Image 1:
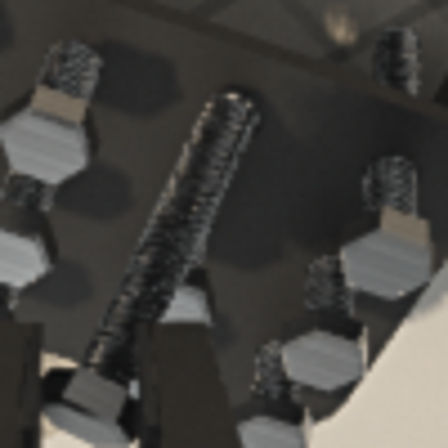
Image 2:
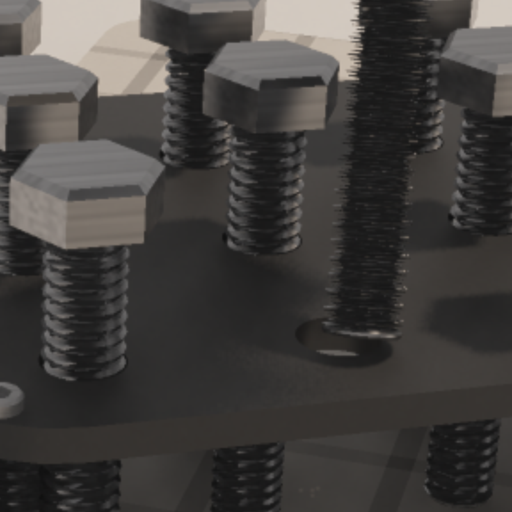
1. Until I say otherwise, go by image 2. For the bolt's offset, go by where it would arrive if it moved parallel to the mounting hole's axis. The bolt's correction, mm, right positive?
-2.2 mm

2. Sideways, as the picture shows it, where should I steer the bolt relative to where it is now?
Further left

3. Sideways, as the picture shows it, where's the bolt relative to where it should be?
Too far right

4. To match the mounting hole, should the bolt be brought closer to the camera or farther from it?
Farther

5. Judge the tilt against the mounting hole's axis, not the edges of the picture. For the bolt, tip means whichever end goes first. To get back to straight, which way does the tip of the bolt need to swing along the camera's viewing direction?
Away from the camera
